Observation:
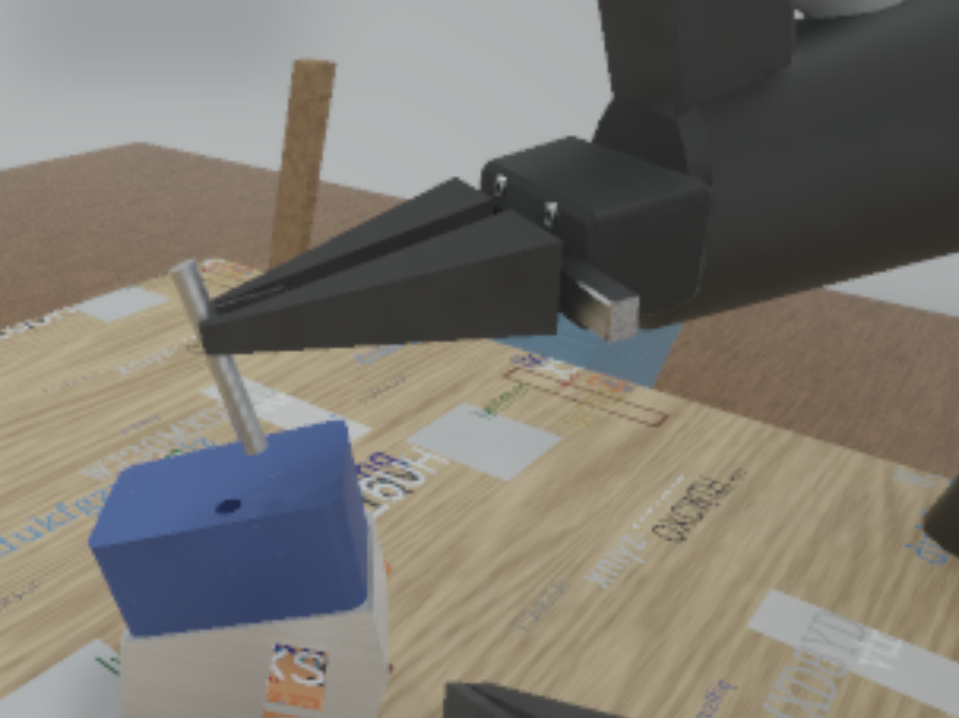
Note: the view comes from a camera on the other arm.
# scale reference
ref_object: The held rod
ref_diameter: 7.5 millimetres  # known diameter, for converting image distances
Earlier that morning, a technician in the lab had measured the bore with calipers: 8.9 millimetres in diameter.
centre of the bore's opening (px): [227, 506]
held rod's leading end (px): [256, 448]
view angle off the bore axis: 61°
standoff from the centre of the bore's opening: 16.5 mm
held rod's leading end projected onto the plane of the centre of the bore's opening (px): [269, 494]
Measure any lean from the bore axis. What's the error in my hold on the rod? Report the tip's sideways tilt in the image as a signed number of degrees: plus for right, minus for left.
5°
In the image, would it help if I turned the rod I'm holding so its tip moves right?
No
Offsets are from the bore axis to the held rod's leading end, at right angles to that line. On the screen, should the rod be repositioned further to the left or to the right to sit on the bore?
It should be repositioned further to the left.
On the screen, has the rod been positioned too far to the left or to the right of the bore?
It has been positioned too far to the right.
